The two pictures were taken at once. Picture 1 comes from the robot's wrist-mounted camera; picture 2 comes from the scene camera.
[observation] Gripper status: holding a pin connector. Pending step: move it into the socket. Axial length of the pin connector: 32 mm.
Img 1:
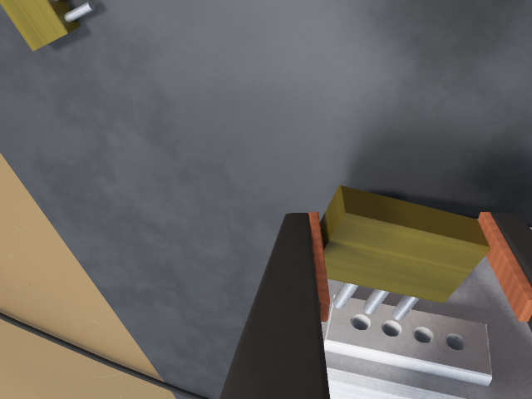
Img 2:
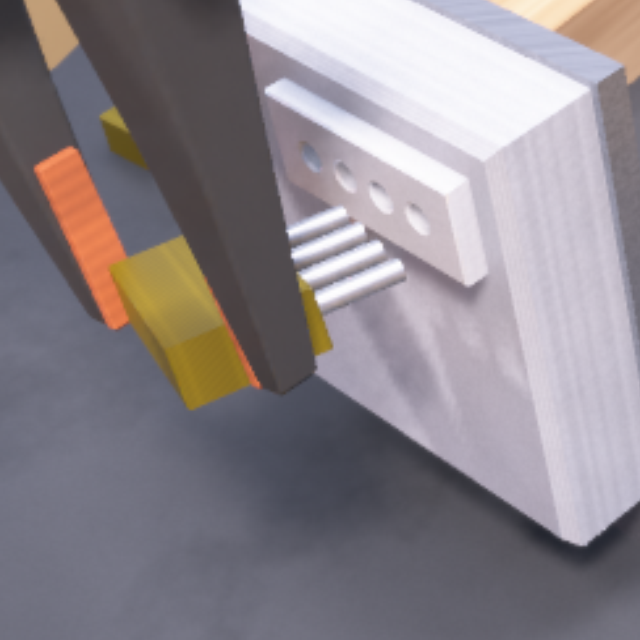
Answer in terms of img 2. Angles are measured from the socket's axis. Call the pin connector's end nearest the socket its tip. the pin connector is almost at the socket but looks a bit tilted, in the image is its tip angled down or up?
its tip is angled down.

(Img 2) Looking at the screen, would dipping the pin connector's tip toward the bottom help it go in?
No

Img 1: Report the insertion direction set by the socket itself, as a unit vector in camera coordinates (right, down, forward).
[0.00, 0.80, 0.60]

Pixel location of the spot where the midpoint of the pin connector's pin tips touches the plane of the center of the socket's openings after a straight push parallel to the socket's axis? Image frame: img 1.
(349, 330)

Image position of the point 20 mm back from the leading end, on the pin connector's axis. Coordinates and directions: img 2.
(232, 299)

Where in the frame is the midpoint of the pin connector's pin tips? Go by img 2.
(372, 241)

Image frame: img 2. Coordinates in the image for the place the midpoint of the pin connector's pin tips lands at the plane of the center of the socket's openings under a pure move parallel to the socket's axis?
(424, 206)

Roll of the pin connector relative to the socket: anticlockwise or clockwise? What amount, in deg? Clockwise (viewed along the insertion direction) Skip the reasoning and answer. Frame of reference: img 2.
15° anticlockwise

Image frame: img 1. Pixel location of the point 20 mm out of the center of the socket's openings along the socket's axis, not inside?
(422, 277)

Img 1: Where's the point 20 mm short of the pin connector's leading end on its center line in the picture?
(389, 253)

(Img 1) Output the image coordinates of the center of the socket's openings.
(407, 331)

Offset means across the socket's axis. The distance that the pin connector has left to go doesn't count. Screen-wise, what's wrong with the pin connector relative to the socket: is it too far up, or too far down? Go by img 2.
It's too far down on the screen.

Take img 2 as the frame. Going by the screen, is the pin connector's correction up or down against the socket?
The correction is up on the screen.

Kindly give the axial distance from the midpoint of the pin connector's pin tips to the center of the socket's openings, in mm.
9.2

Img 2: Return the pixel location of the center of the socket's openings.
(362, 187)

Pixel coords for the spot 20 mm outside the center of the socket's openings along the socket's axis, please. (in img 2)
(249, 260)

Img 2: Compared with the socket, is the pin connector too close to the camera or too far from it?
Too close

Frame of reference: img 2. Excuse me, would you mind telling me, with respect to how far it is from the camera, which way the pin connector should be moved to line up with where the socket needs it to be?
Farther from the camera

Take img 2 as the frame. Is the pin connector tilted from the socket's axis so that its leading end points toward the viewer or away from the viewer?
Toward

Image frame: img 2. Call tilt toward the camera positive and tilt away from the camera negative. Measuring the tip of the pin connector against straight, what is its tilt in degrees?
+14°

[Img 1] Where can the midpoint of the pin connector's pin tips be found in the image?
(353, 306)

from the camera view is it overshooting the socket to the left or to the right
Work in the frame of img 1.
to the left
